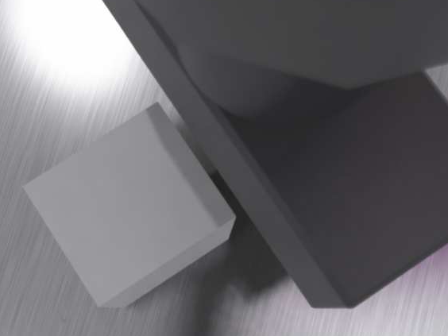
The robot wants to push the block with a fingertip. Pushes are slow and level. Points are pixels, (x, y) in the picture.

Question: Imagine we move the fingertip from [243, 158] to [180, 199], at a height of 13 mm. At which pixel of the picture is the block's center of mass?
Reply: [139, 216]

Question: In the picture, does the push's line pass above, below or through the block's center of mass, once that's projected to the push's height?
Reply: Through it

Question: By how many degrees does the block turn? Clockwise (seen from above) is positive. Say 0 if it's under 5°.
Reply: 0
